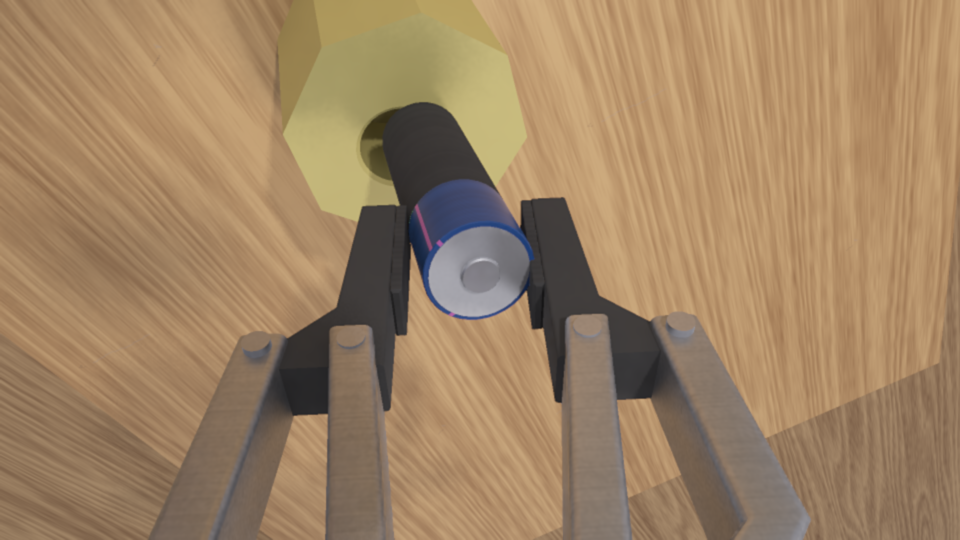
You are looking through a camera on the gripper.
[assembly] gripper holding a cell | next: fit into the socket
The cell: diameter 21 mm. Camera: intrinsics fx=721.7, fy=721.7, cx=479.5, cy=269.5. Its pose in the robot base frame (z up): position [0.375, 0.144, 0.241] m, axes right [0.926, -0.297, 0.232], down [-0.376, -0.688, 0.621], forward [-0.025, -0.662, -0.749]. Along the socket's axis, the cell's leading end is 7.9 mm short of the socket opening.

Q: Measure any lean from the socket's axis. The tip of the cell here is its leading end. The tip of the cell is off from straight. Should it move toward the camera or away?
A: toward

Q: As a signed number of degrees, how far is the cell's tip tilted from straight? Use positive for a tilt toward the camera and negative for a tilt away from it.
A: -9°

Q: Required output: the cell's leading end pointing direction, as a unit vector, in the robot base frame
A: [-0.04, -0.15, -0.99]

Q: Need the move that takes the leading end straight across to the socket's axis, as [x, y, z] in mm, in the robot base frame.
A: [-6.2, -4.4, 0.0]

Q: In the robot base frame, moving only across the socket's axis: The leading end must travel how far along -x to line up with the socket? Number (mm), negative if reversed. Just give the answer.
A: 6

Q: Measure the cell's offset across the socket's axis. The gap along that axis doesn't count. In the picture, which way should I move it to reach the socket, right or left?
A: left

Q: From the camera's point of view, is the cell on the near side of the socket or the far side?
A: The near side.

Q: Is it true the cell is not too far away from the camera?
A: Yes
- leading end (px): (421, 140)
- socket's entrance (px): (401, 148)
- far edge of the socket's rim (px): (412, 180)
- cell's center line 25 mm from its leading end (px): (438, 177)
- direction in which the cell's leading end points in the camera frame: [-0.22, -0.50, 0.84]
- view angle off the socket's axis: 30°
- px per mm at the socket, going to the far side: 3.2
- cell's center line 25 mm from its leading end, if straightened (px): (440, 191)
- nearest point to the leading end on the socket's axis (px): (406, 162)
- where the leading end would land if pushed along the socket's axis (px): (416, 126)
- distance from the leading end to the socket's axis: 8 mm
